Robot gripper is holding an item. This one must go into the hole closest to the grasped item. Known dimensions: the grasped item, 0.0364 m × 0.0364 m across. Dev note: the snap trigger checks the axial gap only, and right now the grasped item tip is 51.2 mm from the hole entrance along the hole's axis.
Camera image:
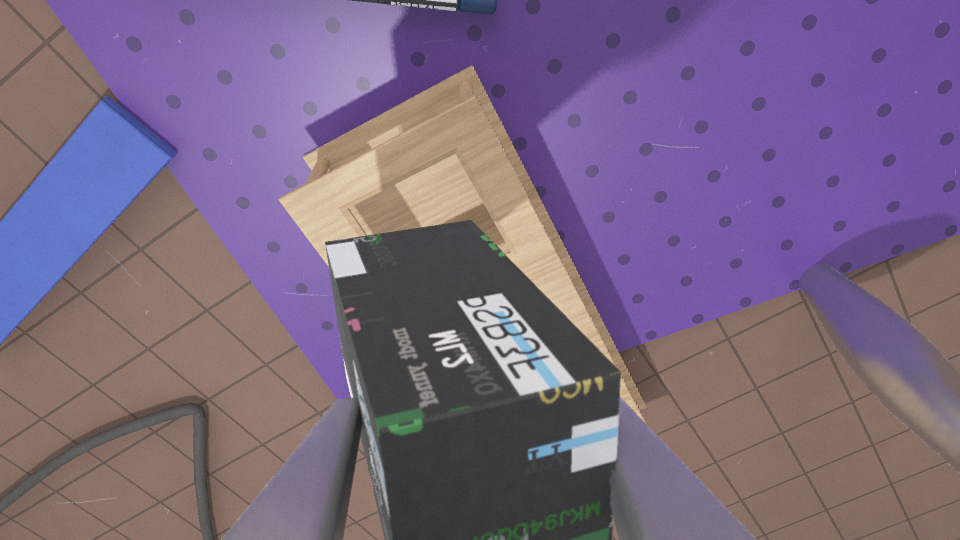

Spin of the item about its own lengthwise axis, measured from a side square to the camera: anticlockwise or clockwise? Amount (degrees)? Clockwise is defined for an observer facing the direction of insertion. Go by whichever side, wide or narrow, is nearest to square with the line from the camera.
19 deg clockwise
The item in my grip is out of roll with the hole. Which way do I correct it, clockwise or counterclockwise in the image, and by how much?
Counterclockwise, by 26°.
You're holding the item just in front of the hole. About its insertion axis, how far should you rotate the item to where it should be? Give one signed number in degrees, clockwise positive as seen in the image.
-26°
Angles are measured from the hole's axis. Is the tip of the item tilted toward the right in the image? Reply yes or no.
no
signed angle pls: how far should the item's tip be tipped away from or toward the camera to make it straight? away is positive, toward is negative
-10°
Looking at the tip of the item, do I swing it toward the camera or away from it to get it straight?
Toward
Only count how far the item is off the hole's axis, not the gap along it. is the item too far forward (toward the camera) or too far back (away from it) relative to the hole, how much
too far forward, 7.3 mm
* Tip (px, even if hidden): [406, 296]
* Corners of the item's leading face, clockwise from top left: [327, 242], [468, 221], [475, 342], [346, 369]
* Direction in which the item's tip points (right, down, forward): [-0.31, -0.37, 0.88]
